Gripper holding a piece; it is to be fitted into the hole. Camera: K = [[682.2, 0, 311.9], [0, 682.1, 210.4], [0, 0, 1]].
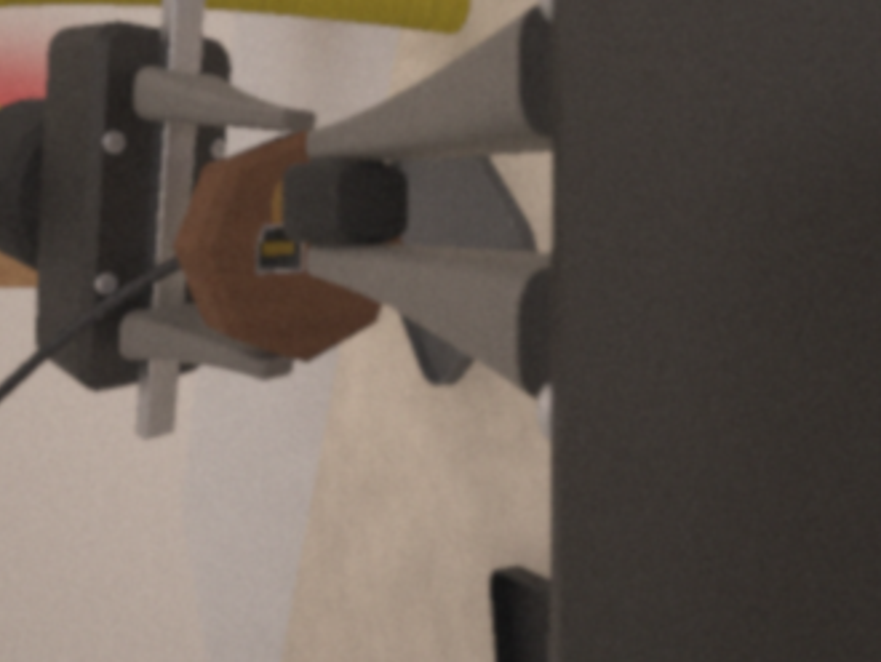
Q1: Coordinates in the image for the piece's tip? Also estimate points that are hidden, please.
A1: (294, 202)
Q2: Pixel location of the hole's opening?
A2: (280, 248)
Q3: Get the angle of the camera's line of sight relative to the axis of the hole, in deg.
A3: 24.7°
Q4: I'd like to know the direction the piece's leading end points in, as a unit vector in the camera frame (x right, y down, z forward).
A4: [-0.37, -0.01, 0.93]
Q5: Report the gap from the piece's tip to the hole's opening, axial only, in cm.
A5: 1.20 cm
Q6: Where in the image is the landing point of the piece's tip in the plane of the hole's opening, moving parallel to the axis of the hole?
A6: (266, 202)
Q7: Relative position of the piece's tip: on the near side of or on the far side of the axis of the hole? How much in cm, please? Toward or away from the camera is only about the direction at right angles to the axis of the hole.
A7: Near side, 0.35 cm
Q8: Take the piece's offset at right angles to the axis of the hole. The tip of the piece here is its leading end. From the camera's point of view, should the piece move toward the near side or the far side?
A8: Toward the far side.
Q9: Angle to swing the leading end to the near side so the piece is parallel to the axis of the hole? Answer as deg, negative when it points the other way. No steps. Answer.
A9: 5.1
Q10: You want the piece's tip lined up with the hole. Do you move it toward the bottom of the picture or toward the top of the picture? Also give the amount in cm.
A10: Down, 0.85 cm
